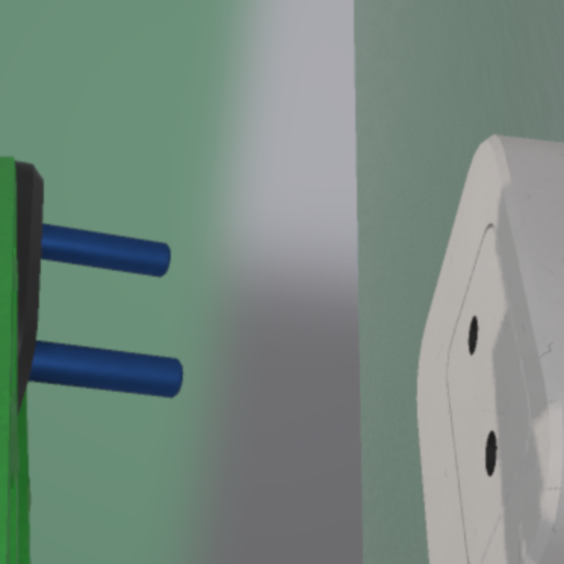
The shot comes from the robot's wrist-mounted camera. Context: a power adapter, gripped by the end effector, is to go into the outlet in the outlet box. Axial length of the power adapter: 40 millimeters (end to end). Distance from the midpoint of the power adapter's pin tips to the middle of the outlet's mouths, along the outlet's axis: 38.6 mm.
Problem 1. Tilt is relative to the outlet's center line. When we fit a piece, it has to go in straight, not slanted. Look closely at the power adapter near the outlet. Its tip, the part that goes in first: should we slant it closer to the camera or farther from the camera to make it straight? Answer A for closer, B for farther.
A

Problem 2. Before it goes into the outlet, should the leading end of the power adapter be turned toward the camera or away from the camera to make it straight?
toward

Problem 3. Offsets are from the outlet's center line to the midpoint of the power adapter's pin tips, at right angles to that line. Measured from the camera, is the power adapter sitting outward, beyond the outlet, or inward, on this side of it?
Inward

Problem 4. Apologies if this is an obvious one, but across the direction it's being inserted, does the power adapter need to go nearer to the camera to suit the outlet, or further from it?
further

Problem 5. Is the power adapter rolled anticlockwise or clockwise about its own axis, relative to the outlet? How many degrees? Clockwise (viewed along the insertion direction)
0 degrees
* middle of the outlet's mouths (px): [481, 390]
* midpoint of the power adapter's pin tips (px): [172, 316]
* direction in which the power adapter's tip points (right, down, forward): [0.95, 0.17, 0.27]
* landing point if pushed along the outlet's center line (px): [499, 356]
